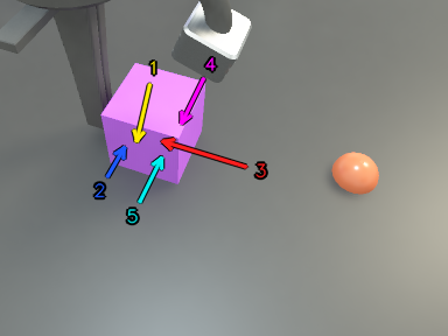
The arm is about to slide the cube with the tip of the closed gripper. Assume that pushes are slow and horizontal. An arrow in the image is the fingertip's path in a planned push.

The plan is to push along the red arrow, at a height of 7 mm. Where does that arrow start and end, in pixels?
From (245, 166) to (163, 141)

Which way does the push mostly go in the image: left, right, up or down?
left

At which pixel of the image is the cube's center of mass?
(156, 123)

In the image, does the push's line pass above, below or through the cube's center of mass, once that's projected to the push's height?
Through it

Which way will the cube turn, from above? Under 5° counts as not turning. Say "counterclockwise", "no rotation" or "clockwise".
no rotation
